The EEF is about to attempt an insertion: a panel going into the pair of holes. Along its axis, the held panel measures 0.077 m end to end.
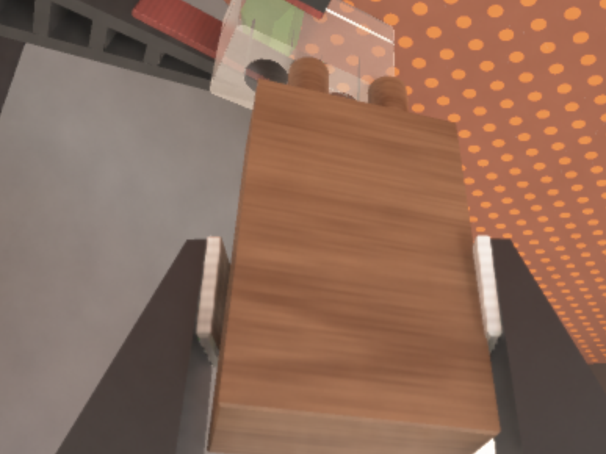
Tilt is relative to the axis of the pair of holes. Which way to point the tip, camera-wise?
Toward the camera.
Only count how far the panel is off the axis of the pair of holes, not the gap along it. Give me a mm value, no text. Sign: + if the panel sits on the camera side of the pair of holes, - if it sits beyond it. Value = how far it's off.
4.3
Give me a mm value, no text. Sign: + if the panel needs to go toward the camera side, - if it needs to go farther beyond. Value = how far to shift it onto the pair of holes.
-4.3
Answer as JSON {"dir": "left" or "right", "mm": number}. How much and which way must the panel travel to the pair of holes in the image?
{"dir": "left", "mm": 9.2}
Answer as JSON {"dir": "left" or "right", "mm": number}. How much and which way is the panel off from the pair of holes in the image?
{"dir": "right", "mm": 9.2}
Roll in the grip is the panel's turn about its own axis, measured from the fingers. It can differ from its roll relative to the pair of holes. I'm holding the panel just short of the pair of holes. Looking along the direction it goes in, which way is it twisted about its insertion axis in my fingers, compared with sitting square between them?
Clockwise
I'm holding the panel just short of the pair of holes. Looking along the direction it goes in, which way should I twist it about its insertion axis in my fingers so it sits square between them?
Counterclockwise
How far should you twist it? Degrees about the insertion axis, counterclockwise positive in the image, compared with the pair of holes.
-13.1
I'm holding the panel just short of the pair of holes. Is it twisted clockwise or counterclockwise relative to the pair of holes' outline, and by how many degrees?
Counterclockwise, 13.1 degrees.
